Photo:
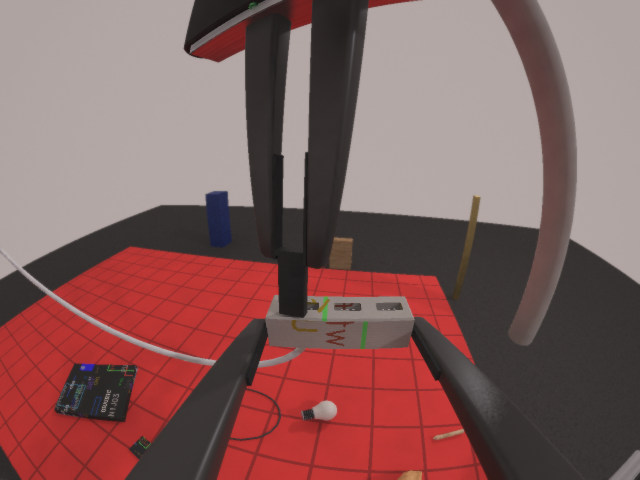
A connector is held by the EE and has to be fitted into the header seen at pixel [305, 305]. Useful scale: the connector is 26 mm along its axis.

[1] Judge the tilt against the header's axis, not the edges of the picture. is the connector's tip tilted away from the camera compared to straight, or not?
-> no

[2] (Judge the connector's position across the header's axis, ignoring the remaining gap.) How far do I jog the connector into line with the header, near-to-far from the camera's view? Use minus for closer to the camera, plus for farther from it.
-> +6 mm

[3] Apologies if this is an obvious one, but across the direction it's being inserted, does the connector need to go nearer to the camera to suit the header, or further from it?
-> further

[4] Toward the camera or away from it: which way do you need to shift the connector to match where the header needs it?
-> Away

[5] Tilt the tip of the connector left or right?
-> Right

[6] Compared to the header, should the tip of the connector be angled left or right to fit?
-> Right.

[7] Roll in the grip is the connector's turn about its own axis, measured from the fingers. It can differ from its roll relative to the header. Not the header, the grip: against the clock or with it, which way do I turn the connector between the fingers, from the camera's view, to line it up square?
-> with

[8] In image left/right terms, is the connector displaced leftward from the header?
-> Yes

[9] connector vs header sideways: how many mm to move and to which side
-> 5 mm, right

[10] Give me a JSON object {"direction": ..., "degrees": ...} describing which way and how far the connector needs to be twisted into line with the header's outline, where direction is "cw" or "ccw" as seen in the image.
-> {"direction": "ccw", "degrees": 12}
